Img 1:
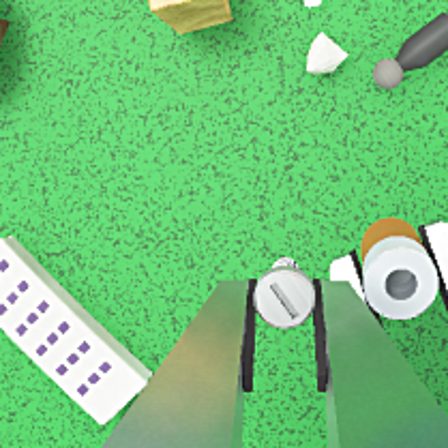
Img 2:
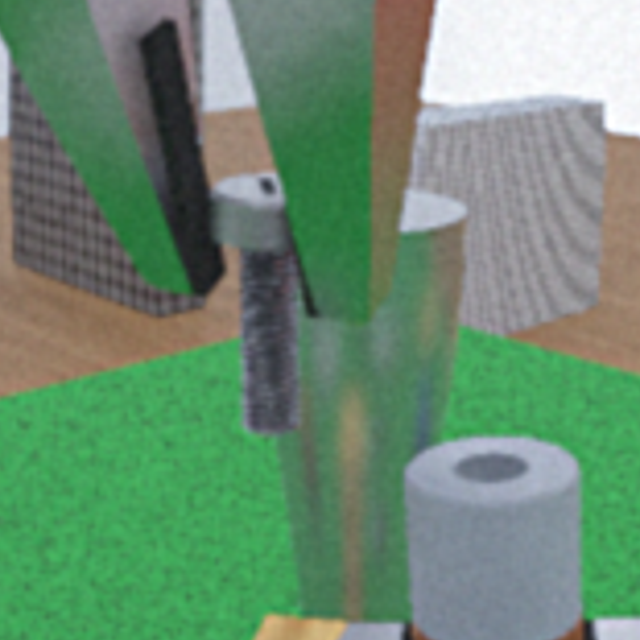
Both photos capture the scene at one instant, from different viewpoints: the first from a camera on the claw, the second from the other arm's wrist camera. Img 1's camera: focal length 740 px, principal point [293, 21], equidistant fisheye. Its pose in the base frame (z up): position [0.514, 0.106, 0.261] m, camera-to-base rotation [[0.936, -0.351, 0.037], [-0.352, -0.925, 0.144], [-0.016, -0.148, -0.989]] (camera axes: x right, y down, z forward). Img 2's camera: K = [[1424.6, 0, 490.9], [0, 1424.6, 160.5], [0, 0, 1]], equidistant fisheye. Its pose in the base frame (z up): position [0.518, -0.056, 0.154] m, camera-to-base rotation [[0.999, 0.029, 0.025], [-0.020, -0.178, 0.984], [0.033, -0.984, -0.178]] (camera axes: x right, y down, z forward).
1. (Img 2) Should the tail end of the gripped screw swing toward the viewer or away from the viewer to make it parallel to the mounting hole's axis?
Away

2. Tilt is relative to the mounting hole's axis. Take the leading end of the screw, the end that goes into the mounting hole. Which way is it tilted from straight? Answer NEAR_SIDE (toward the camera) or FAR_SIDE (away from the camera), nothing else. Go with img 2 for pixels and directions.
FAR_SIDE

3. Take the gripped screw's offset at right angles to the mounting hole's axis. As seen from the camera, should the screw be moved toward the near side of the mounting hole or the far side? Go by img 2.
near

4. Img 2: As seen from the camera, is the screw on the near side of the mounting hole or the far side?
far
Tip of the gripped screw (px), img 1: [285, 270]
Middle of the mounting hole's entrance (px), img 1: [401, 284]
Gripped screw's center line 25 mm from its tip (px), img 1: [284, 300]
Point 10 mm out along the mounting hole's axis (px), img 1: [404, 295]
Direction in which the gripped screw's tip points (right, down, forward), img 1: [0.00, 0.10, 0.99]
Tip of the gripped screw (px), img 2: [271, 425]
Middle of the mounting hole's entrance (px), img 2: [491, 467]
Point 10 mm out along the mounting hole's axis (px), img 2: [487, 366]
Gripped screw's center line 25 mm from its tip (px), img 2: [268, 186]
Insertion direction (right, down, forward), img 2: [0.04, 0.98, 0.18]
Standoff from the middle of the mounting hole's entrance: 0.4 mm
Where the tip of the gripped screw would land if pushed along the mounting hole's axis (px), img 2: [271, 428]
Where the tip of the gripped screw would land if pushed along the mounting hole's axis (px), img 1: [286, 269]

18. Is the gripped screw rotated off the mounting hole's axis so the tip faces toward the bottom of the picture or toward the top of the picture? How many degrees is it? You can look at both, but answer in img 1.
Up, 1°
